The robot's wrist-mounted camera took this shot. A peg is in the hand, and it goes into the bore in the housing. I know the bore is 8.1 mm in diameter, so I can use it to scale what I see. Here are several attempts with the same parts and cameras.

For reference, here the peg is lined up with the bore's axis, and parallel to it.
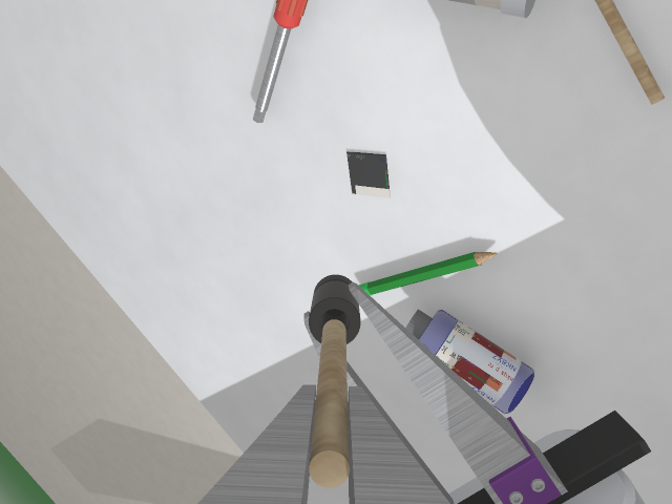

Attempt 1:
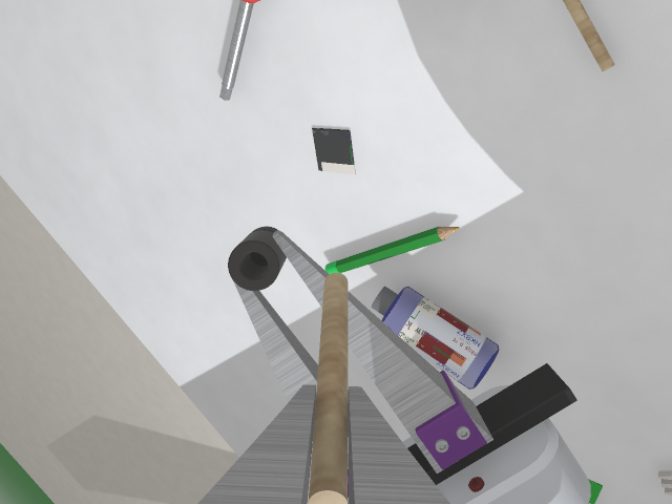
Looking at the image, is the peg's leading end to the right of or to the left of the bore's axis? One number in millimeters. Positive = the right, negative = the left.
23.9

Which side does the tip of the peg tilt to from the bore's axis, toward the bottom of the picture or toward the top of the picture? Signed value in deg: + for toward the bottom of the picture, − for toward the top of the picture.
-17
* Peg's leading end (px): [336, 282]
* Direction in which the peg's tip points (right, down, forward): [0.02, -0.44, 0.90]

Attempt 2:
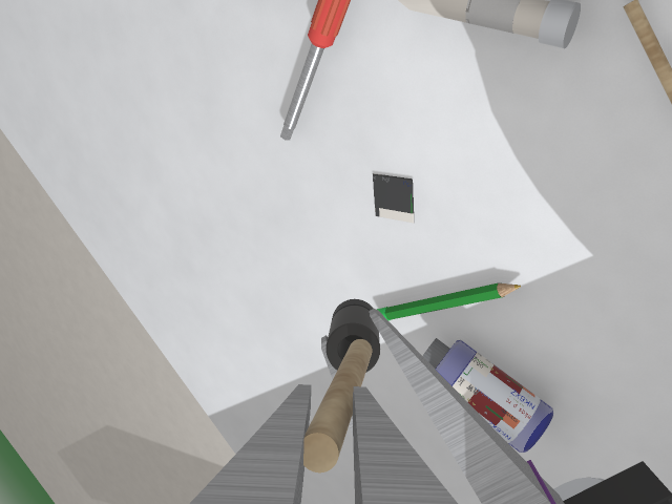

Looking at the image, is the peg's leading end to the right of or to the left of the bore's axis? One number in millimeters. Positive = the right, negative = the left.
2.1

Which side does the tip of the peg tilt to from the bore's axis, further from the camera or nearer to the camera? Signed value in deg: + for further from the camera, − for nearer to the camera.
4
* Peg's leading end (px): [360, 350]
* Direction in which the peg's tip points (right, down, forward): [0.14, -0.05, 0.99]

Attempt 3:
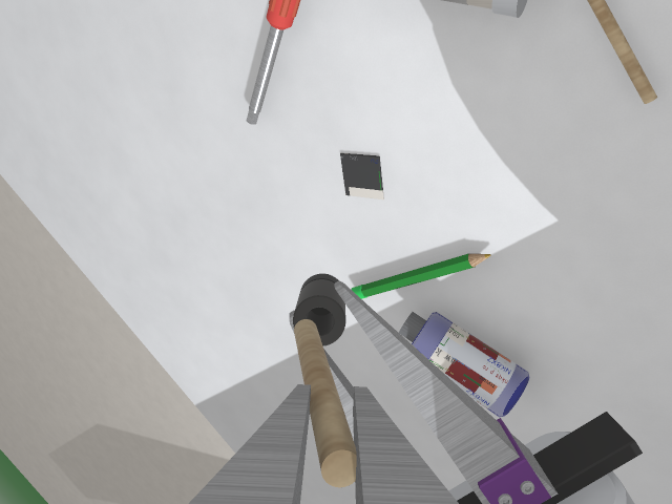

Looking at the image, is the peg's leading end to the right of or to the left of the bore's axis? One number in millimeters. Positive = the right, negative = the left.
-3.4
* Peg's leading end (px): [305, 330]
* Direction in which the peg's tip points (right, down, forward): [-0.13, -0.16, 0.98]

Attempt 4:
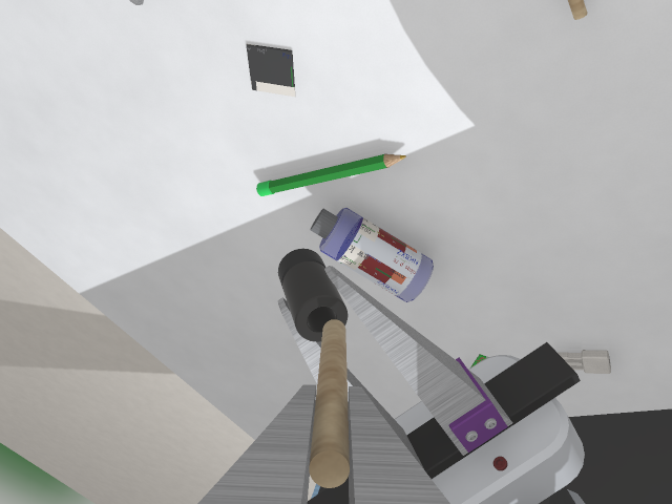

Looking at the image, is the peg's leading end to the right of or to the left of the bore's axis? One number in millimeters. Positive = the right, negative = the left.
1.9

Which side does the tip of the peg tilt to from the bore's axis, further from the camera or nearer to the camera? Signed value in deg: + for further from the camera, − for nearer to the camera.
20
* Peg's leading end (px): [334, 330]
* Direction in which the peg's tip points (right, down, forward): [0.01, -0.16, 0.99]

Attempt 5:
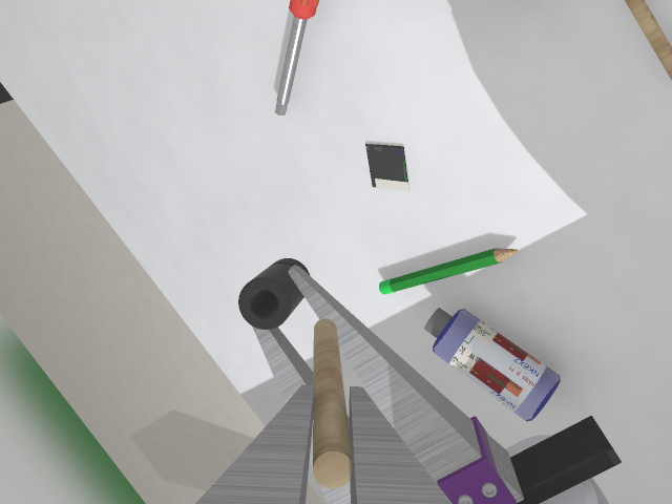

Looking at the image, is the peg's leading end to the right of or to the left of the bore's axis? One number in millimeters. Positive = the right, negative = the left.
17.3

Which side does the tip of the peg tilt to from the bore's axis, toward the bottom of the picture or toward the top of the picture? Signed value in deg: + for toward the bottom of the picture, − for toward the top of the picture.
-1
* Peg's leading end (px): [325, 329]
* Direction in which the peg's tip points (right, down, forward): [-0.03, -0.17, 0.99]

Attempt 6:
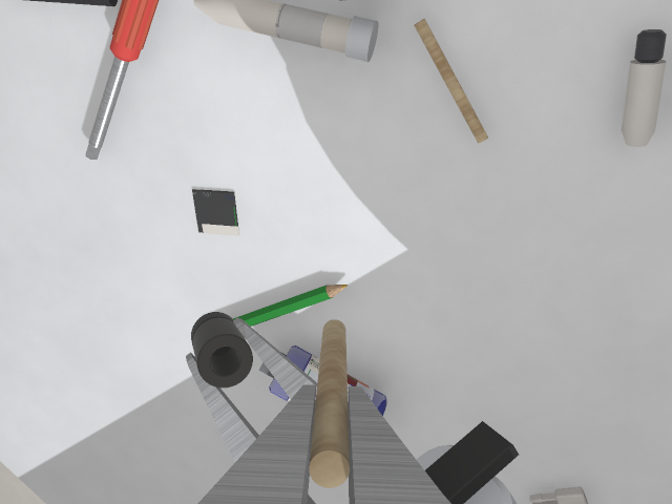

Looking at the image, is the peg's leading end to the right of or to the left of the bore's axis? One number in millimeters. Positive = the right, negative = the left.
29.0

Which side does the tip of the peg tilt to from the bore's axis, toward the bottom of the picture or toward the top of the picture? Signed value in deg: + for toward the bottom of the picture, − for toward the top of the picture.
-4
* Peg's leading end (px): [334, 330]
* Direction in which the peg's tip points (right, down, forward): [0.01, -0.16, 0.99]

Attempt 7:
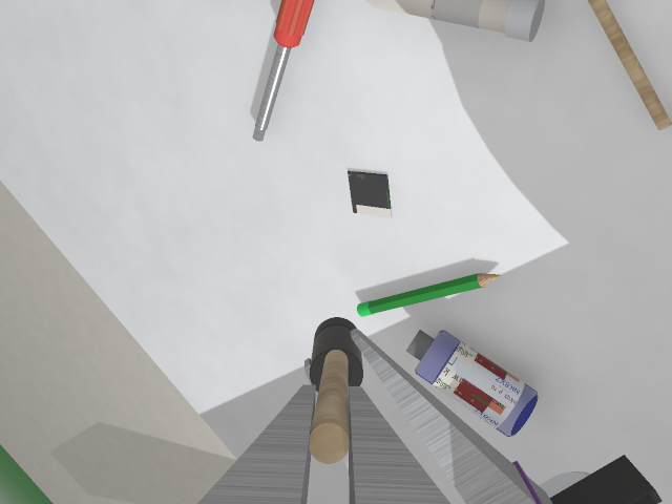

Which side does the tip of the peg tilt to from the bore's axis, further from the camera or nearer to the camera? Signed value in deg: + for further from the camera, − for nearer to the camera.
10
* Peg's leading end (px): [336, 361]
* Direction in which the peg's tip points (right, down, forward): [0.02, 0.02, 1.00]
